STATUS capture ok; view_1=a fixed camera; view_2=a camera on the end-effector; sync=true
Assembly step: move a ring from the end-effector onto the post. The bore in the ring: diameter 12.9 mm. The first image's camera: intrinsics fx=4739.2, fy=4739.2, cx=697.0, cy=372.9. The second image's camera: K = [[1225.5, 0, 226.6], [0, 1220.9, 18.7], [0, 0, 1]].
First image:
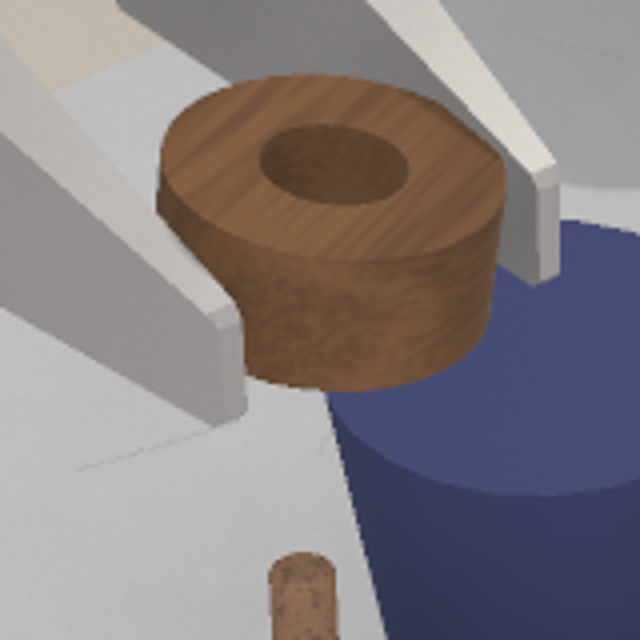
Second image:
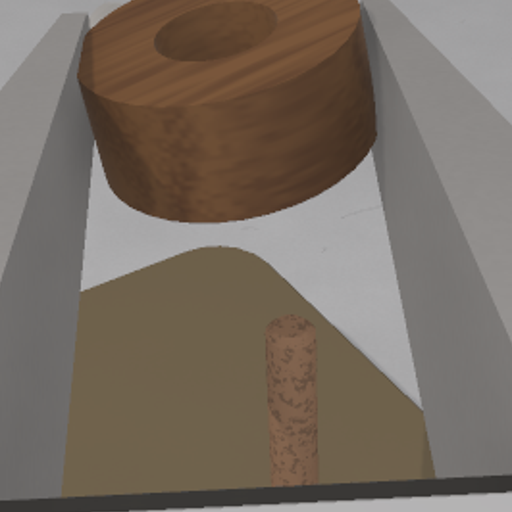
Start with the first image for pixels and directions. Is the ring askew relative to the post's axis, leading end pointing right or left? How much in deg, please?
left, 7°
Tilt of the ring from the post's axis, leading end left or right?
left
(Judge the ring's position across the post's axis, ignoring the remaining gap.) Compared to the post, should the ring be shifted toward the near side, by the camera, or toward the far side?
Toward the near side, 4.5 mm.
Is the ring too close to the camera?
No.
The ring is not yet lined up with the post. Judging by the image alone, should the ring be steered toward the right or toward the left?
Toward the left
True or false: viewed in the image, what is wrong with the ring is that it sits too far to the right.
True
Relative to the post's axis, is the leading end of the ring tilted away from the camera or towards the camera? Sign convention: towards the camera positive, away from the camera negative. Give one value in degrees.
5
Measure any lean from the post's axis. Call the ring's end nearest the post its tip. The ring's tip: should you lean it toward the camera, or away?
away
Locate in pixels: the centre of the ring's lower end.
(320, 296)
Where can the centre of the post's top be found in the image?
(301, 566)
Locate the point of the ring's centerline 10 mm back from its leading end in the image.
(330, 198)
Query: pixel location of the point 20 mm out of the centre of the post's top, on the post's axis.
(291, 394)
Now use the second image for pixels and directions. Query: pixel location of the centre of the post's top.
(290, 325)
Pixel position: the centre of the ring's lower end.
(240, 140)
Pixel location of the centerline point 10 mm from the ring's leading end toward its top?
(222, 59)
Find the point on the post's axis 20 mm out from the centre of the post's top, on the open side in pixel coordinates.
(286, 183)
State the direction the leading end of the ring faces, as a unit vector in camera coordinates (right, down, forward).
[0.20, 0.88, 0.43]
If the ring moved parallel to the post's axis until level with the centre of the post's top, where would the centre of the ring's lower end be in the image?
(250, 341)
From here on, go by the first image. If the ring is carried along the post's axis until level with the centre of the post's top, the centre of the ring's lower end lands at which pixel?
(332, 531)
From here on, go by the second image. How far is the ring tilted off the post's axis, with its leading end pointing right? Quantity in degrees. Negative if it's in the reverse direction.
9
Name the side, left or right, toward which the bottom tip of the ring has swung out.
right
